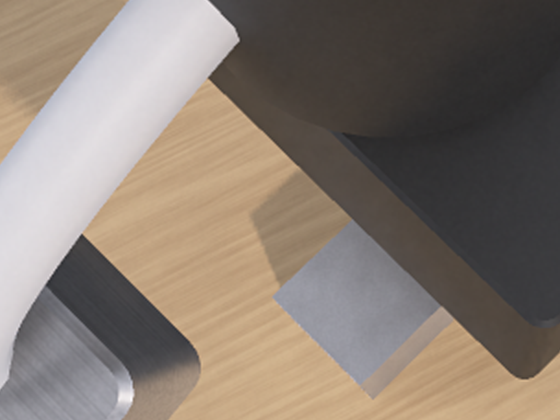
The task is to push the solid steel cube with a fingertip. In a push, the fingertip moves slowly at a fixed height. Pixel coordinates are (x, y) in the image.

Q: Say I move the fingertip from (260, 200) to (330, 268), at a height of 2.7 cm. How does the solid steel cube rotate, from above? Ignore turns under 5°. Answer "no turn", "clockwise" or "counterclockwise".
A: no turn
